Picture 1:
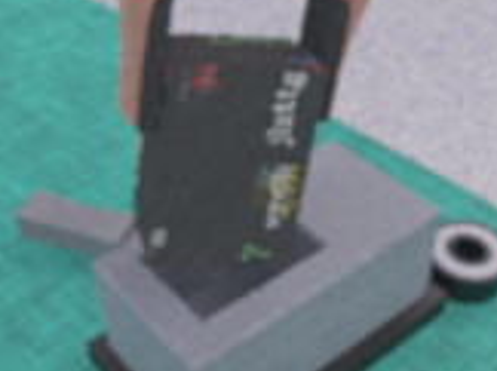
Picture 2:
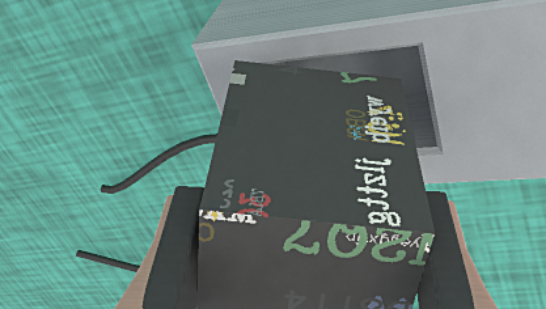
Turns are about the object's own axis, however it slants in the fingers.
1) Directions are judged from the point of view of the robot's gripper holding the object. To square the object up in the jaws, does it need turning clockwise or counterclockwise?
counterclockwise
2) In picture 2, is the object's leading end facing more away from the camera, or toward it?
away
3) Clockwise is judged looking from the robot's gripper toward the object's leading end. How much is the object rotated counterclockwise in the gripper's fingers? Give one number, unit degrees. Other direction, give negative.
-6
